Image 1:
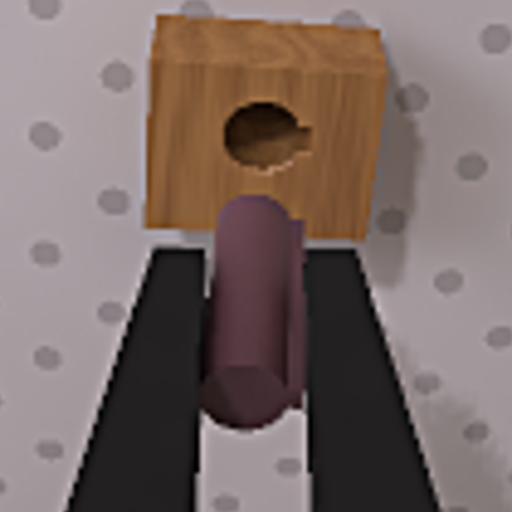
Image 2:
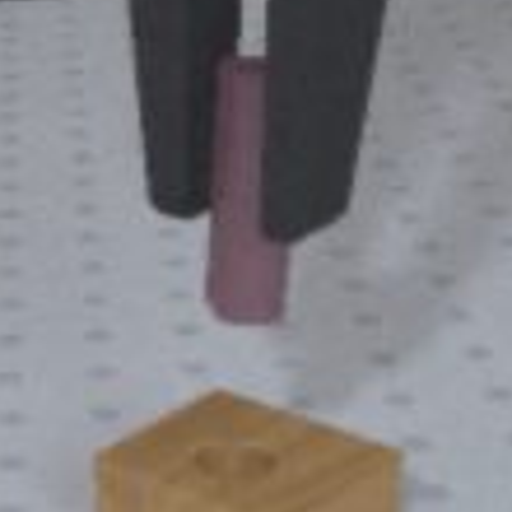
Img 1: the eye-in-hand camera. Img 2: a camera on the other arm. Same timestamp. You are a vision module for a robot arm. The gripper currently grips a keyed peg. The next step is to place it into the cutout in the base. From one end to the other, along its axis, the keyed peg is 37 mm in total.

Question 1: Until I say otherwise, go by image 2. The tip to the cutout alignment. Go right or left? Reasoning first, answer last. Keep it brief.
Tip at (248, 312), cutout at (235, 460)
Gap along the axis ≈ 25.6 mm
Pushed straight in, it lands at (242, 461)
Its miss has a component of 7.3 px right
Scale that way ≈ 6.31 px/mm
Offset = 7.3 / 6.31 = 1.2 mm
Final answer: left

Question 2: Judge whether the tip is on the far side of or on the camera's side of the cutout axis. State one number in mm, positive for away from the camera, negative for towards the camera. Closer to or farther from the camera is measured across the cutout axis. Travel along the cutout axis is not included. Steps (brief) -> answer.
Image 2: tip at (248, 312), cutout at (235, 460)
Image 1: tip at (254, 225), cutout at (262, 137)
Let g be the gap along the axis, d the offset away from image 2's camera, and s the offset to the right in image 2
s ≈ 1.2 mm
In image 2 it looks 22.4 mm out along the axis: 0.89 g + 0.47 d = 22.4
In image 1 it looks -1.3 mm across the axis (right is positive): 0.55 d - 0.84 s = -1.3
Solving: g = 25.4 mm, d = -0.5 mm
Final answer: -0.5
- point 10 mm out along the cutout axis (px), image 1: (262, 169)
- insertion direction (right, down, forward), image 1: [0.00, -0.51, 0.86]
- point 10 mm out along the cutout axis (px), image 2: (237, 403)
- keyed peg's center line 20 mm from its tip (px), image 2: (259, 183)
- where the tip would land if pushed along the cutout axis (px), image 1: (254, 138)
